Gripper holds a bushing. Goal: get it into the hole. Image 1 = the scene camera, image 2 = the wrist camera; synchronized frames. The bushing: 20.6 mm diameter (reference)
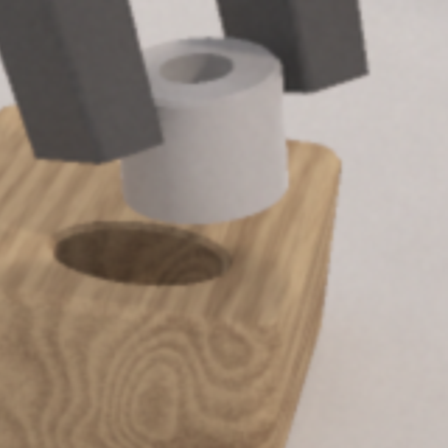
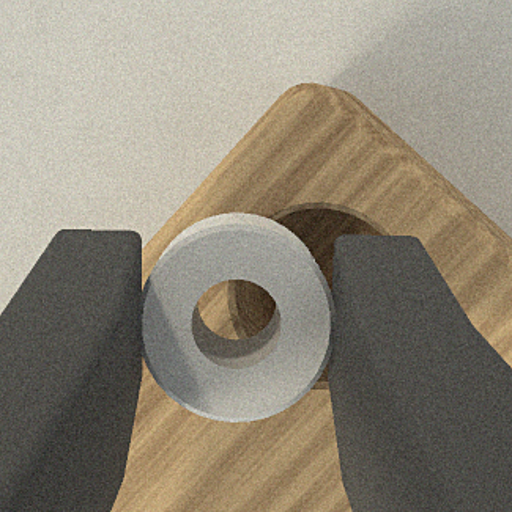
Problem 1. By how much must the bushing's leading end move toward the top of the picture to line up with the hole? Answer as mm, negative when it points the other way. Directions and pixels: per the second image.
0
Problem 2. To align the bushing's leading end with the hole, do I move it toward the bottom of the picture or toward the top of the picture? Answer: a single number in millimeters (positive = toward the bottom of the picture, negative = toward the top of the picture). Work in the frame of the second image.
0
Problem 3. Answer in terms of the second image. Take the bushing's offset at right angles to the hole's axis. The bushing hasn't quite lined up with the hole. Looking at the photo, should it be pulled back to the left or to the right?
It should be pulled back to the right.
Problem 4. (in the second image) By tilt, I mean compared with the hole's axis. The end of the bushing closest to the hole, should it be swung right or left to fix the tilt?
It should be swung right.
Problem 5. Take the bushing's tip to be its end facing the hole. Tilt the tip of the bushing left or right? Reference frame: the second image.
Right
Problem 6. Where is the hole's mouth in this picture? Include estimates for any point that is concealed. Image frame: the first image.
(139, 252)
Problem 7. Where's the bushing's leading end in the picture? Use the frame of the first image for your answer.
(205, 187)
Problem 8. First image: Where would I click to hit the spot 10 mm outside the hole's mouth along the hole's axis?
(146, 177)
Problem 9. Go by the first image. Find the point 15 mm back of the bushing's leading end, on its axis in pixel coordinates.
(196, 77)
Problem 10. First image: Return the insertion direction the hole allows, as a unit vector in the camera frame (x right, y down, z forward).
[-0.05, 0.93, 0.36]
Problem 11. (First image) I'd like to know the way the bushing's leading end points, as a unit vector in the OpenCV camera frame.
[0.13, 0.89, 0.45]
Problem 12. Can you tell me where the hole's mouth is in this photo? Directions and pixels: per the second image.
(319, 296)
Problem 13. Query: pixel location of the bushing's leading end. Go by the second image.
(236, 300)
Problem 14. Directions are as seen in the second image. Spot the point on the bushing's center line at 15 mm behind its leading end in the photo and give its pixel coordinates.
(236, 321)
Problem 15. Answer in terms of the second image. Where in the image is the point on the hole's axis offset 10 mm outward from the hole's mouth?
(307, 309)
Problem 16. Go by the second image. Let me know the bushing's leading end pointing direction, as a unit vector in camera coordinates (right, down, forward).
[0.00, 0.00, 1.00]
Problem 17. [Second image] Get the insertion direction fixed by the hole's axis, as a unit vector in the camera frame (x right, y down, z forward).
[0.20, -0.01, 0.98]
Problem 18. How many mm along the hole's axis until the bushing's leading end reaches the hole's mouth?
8 mm
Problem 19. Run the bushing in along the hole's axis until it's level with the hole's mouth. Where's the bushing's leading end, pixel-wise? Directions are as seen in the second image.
(249, 290)
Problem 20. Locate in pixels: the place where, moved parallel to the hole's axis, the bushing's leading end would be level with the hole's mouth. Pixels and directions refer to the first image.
(198, 245)
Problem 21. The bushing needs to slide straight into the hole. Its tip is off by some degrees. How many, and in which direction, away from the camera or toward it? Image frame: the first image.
7 degrees, away from the camera.
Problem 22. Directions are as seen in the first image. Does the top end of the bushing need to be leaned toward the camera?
No
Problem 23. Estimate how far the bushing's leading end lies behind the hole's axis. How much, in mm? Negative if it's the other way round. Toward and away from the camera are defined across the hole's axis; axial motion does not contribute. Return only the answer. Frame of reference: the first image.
5
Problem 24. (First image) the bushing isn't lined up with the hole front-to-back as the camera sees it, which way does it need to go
forward, toward the camera
